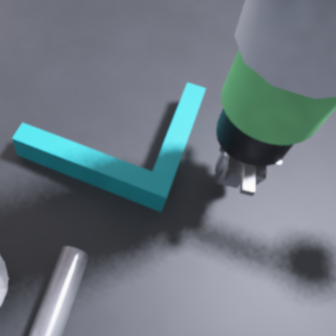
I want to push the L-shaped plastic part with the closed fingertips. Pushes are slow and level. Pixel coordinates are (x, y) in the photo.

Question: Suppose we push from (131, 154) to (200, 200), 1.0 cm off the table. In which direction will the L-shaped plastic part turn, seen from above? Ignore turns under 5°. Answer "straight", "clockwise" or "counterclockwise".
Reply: straight
